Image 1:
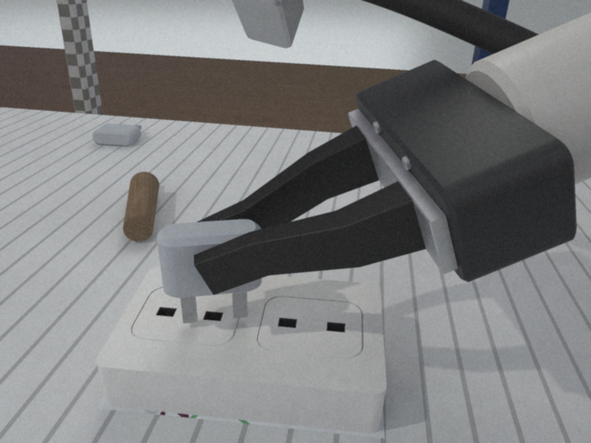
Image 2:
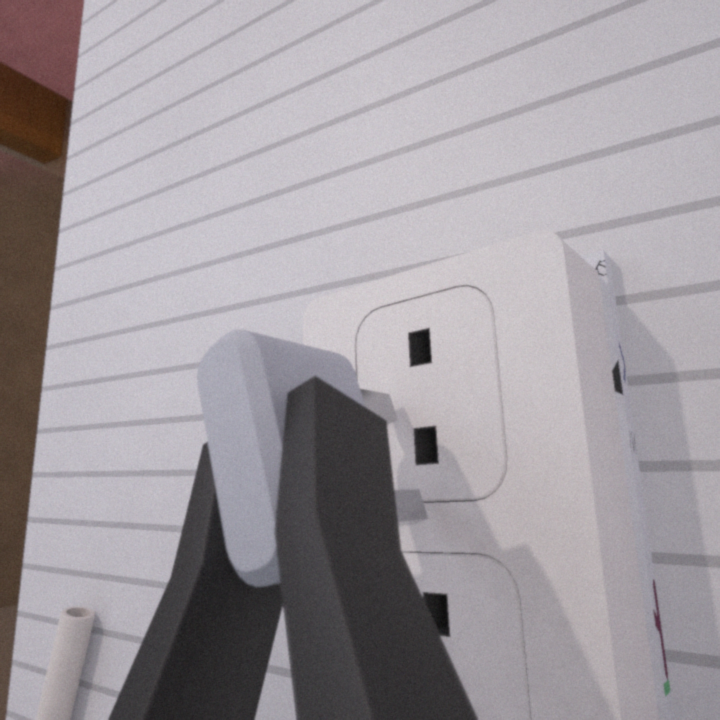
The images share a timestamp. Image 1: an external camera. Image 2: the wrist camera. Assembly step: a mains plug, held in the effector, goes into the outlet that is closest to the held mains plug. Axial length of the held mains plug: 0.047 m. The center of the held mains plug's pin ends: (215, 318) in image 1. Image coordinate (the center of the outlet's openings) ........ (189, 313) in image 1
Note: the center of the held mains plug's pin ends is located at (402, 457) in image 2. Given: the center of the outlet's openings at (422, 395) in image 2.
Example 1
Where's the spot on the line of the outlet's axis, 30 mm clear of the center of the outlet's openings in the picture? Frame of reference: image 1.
(184, 260)

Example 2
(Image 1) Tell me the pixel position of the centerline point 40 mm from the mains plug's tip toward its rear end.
(210, 243)

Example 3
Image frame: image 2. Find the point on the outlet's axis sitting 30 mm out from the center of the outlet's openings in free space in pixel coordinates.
(335, 377)

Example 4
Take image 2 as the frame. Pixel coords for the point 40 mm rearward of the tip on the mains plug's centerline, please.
(267, 451)

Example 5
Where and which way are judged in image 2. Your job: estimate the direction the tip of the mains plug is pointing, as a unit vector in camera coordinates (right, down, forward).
[0.61, 0.15, 0.78]

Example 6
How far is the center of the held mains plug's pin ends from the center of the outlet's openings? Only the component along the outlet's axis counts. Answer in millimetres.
2.9 mm

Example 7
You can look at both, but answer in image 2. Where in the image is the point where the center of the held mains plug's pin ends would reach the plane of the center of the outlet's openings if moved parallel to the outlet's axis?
(409, 457)

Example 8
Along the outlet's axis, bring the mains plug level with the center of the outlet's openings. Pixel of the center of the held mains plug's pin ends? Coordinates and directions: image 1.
(215, 322)

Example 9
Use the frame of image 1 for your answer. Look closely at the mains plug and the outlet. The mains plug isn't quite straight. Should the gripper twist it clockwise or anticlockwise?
clockwise

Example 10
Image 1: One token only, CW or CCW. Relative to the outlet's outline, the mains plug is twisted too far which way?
CCW

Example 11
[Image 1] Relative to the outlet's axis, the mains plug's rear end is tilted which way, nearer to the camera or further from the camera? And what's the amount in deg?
0°

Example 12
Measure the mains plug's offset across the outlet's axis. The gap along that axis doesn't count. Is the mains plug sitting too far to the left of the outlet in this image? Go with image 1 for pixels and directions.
No

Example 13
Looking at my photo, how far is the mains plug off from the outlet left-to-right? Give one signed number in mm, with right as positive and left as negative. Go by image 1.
+11.2 mm

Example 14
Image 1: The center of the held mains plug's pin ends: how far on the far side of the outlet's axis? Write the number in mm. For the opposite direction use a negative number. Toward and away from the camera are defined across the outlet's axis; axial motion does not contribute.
-8.3

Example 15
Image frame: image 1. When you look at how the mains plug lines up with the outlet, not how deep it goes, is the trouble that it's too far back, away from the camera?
No
